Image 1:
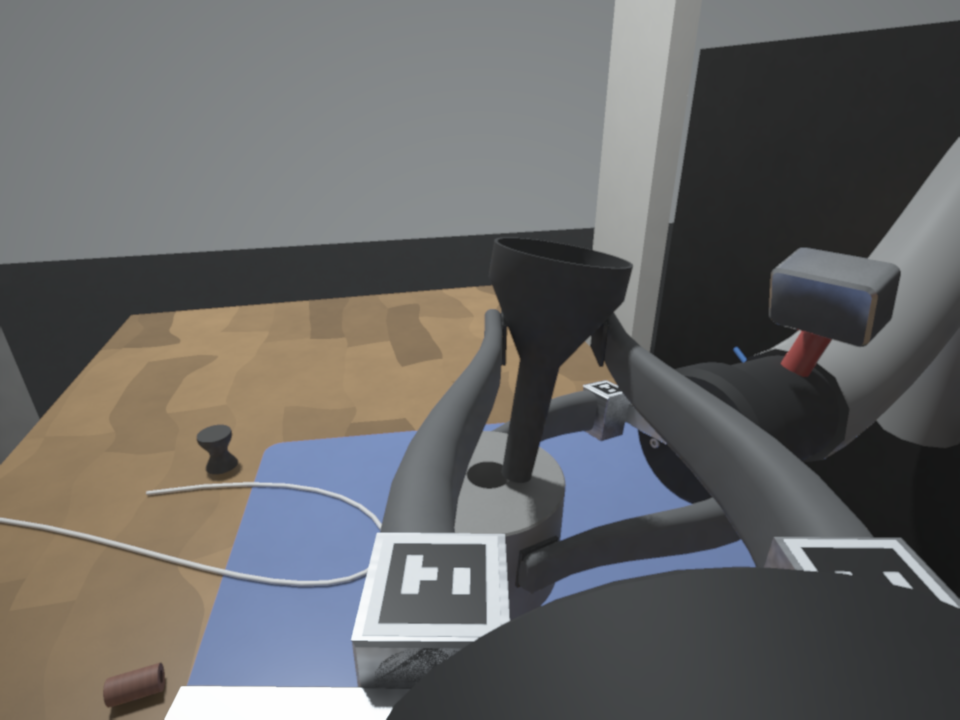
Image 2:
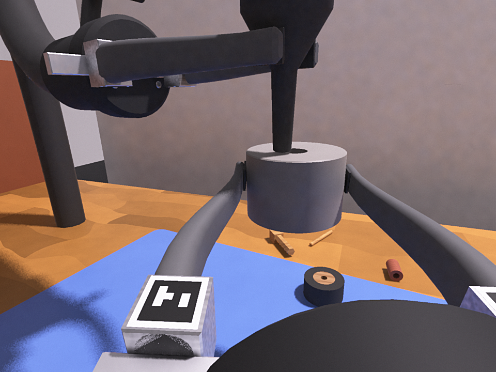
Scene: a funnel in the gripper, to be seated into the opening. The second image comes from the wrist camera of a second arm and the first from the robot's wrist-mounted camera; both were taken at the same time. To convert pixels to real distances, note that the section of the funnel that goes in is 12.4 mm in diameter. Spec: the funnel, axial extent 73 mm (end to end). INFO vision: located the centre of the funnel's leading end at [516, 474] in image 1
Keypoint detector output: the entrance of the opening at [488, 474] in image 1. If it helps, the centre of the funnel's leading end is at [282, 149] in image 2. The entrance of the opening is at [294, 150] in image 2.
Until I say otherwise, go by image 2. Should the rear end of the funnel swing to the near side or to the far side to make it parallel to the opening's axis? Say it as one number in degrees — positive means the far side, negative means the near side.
+10

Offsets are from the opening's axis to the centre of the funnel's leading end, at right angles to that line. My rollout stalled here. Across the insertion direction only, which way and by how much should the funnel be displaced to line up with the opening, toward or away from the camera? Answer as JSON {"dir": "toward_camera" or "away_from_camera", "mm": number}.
{"dir": "away_from_camera", "mm": 7}

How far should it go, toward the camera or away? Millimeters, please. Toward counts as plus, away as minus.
-7 mm

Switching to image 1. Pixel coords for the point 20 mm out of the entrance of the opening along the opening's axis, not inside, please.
[489, 423]

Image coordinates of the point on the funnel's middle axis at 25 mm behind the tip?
[530, 405]

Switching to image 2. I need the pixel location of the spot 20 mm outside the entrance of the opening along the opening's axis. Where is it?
[295, 113]

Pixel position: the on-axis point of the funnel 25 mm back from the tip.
[283, 101]

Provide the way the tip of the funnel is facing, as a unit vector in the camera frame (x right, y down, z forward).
[0.03, 0.88, 0.48]

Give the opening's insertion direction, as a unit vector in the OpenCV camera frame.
[0.02, 0.95, 0.31]

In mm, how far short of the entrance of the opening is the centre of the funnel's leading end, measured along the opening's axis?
2 mm

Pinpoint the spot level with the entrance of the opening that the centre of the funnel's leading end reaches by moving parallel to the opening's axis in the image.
[282, 153]

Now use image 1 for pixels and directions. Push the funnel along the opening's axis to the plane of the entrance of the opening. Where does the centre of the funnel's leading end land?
[516, 479]

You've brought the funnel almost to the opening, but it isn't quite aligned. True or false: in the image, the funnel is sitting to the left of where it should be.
False

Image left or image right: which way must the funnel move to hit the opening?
Image left
